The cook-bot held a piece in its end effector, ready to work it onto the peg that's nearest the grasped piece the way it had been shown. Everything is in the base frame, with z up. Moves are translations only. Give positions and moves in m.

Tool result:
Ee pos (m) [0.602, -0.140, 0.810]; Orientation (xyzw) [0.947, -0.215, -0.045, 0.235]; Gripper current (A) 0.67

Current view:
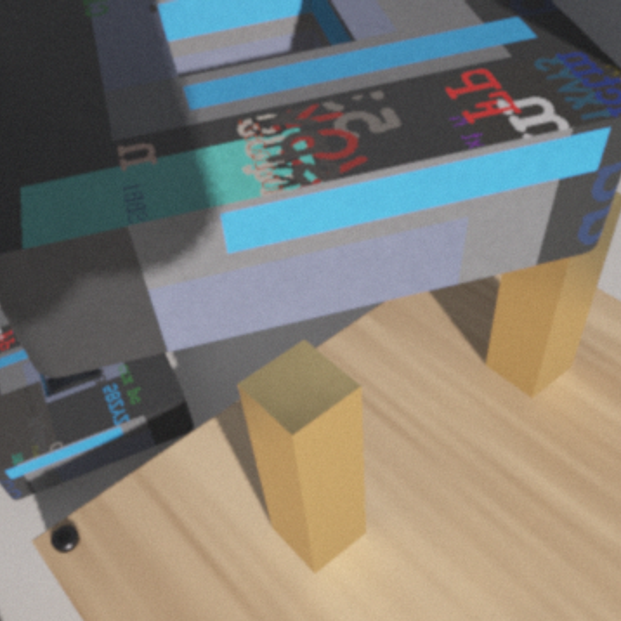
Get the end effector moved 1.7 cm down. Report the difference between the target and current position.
[0.000, 0.000, -0.017]
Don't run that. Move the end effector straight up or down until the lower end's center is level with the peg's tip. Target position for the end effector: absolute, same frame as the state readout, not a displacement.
[0.602, -0.140, 0.772]
